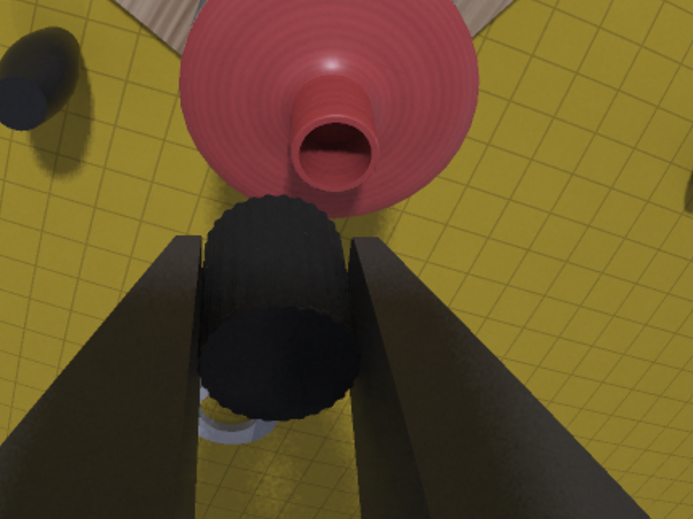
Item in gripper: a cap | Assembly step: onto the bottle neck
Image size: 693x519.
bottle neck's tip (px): (335, 155)
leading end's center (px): (273, 252)
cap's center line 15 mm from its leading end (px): (276, 321)
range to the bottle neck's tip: 12.5 cm
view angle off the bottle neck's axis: 29 deg
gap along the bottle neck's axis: 1.51 cm
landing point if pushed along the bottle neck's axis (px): (276, 197)
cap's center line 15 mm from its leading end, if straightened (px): (269, 320)
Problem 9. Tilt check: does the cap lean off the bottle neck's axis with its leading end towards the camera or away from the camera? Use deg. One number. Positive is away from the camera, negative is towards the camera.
-1
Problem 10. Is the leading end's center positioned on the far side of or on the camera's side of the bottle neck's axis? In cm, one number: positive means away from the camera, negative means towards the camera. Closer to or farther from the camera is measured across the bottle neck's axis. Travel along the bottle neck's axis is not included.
0.76
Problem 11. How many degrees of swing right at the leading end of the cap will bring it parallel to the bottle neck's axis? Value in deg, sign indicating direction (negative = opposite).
3
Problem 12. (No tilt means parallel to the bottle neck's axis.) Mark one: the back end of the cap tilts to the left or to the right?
right
